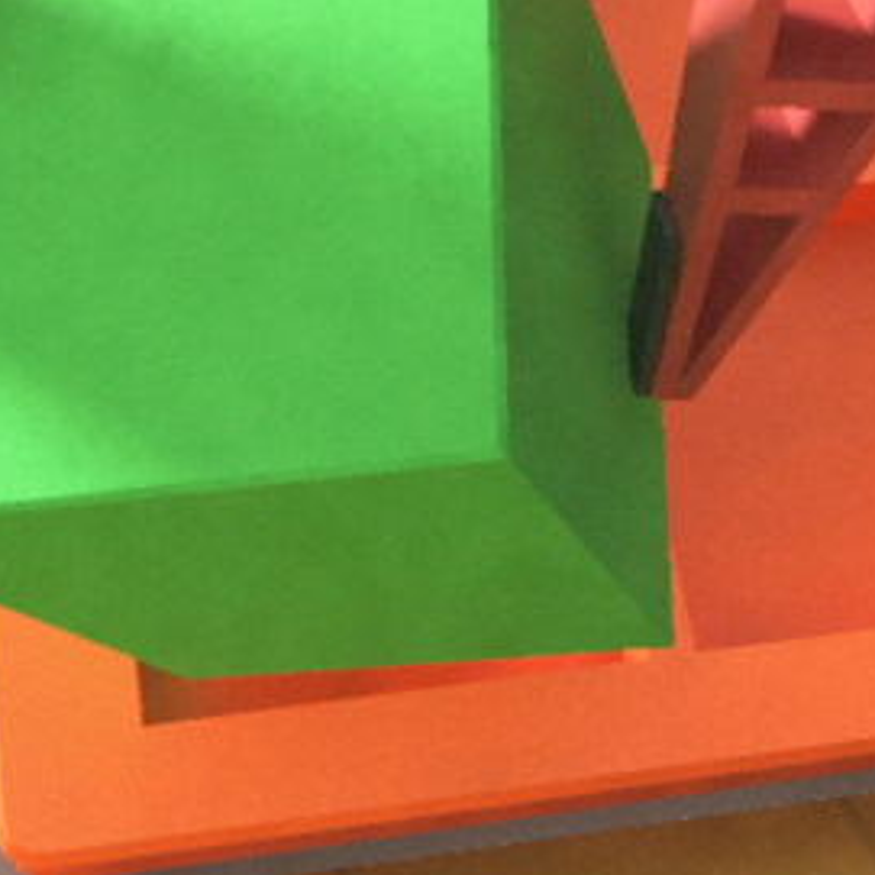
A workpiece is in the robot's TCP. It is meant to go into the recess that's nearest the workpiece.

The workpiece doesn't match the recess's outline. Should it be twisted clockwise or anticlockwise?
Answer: anticlockwise

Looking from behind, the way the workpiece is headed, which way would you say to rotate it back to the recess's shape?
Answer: Counterclockwise.

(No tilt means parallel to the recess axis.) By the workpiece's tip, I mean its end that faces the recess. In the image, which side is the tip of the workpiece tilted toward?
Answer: Right

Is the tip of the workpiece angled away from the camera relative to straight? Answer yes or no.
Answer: yes

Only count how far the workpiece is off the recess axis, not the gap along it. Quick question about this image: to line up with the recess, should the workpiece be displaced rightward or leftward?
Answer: It should be displaced leftward.

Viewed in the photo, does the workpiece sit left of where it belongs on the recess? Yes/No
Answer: No

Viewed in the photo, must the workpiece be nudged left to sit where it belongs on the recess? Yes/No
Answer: Yes

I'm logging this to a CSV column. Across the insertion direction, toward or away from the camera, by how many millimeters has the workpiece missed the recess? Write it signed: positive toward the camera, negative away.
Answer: 2

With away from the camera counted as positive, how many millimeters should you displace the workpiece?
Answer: 2 mm

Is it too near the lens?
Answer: Yes
